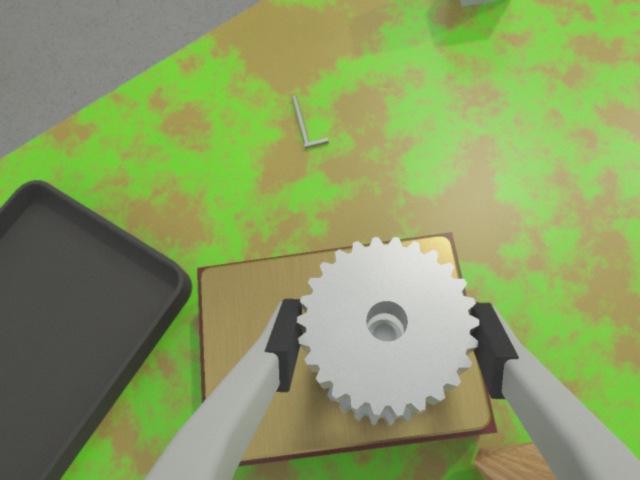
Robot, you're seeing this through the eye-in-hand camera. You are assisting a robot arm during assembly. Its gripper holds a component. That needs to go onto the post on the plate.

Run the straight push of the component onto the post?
Yes. It's lined up and straight, so guide it straight on.
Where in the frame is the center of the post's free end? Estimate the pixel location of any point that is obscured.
[384, 335]
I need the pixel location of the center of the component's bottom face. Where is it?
[384, 332]
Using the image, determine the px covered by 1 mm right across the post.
2.8
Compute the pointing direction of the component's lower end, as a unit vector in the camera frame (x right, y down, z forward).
[0.07, 0.36, 0.93]
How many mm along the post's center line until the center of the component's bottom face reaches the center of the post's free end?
Unclear from nearly end-on: probably 0 to 19 mm. A look from the side would help.
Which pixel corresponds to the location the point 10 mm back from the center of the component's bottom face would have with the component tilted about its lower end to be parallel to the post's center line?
[385, 325]
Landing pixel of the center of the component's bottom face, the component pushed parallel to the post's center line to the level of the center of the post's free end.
[384, 335]
